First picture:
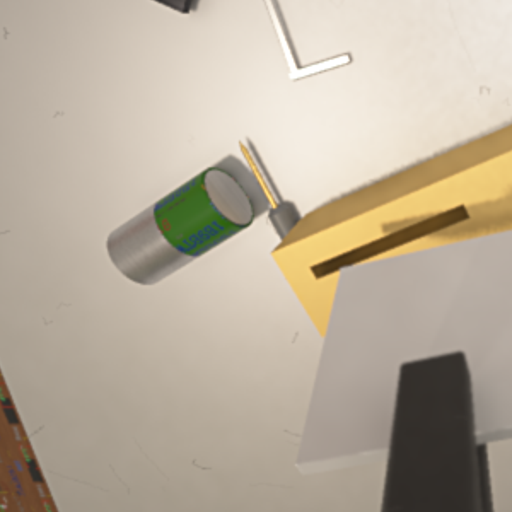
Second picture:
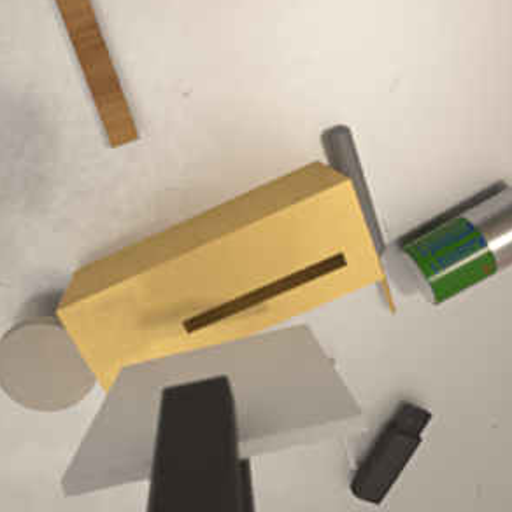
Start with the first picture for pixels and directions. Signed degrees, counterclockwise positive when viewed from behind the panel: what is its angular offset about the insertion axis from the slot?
-10

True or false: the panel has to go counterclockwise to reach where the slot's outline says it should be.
True.

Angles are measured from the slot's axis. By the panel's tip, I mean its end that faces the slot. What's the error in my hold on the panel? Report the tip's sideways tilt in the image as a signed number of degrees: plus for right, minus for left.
-8°

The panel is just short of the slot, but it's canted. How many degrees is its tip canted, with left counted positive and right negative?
+8°

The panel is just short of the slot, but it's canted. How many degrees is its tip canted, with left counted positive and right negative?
+8°

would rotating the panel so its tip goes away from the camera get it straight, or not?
yes

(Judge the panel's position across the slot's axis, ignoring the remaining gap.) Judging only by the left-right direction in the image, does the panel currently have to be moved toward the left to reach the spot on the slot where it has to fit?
Yes

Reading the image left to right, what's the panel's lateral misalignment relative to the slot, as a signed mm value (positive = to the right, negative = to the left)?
+14.9 mm

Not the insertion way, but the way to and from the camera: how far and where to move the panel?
12.7 mm farther from the camera

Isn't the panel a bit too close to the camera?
Yes

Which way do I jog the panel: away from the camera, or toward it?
away
